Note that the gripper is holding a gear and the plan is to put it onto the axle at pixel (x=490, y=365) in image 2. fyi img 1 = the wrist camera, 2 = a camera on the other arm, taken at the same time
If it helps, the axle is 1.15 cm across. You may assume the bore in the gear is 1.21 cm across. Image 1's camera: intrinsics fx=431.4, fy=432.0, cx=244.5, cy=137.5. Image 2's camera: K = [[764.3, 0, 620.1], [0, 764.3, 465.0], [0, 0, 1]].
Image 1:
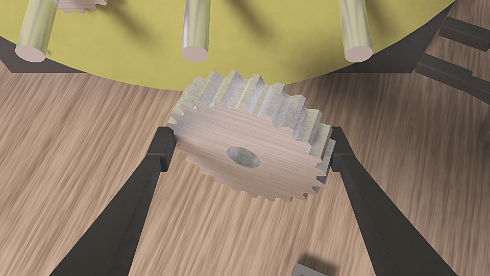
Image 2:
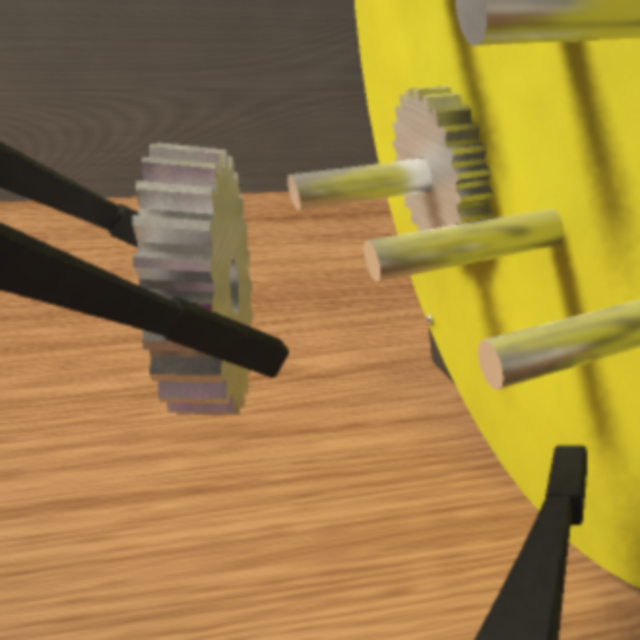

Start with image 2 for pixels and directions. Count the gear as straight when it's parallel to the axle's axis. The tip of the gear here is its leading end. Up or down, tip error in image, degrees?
Down 15.6°
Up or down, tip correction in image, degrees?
Up 15.6°
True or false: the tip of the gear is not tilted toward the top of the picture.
True
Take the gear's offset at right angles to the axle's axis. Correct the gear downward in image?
Yes
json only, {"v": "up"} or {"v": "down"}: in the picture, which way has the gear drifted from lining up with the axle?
{"v": "up"}
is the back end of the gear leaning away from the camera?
yes
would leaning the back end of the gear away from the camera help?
no
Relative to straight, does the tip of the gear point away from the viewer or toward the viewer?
toward
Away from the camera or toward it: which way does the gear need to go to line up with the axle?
toward
